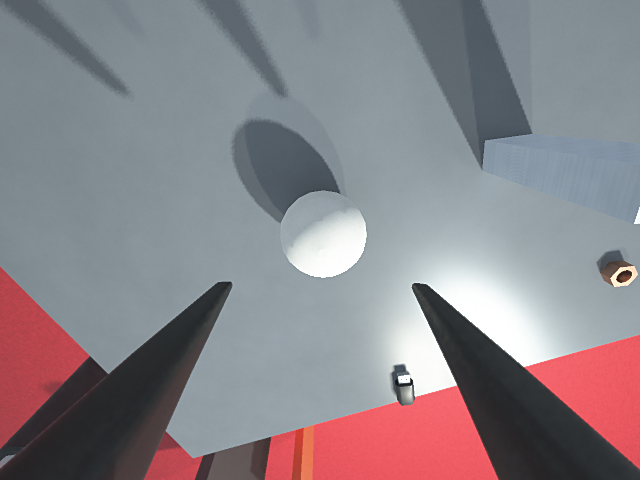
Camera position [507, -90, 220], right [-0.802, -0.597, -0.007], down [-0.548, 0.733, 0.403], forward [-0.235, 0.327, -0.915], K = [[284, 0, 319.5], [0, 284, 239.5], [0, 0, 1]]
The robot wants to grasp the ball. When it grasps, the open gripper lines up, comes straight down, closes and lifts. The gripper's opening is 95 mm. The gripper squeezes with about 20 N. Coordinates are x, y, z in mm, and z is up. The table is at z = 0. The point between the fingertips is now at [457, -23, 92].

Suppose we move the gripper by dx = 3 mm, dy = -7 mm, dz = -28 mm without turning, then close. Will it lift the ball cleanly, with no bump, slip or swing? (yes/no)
no
